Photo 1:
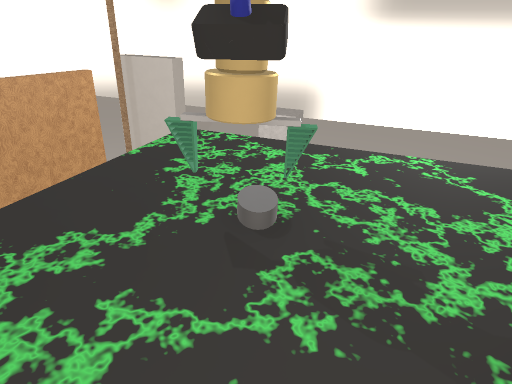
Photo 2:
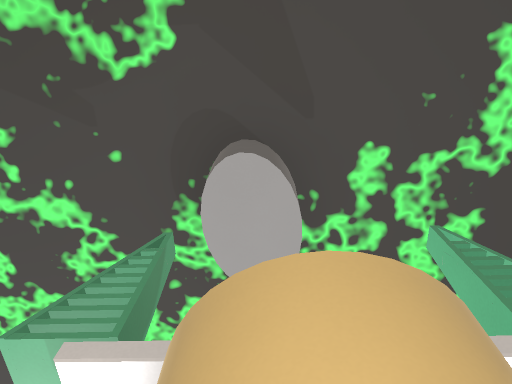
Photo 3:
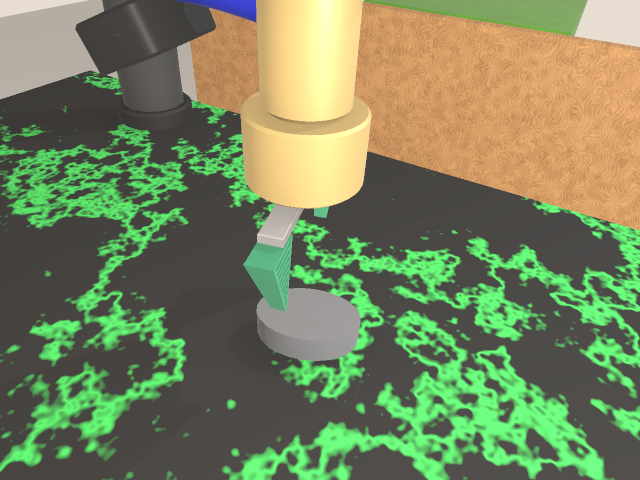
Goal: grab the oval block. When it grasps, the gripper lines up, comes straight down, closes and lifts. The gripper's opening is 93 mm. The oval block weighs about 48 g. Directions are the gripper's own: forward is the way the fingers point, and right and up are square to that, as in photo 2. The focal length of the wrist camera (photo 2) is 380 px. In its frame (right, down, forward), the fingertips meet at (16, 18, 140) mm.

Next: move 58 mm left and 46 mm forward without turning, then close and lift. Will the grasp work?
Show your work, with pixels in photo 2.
Open fingertips: (77, 197) and (267, 192)
Their height above the table: 7 mm
Way in: a finger hits the oval block at (267, 213).
Answer: No

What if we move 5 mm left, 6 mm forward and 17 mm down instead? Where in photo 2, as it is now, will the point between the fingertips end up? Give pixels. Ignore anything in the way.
(285, 268)

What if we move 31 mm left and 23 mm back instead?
(207, 279)
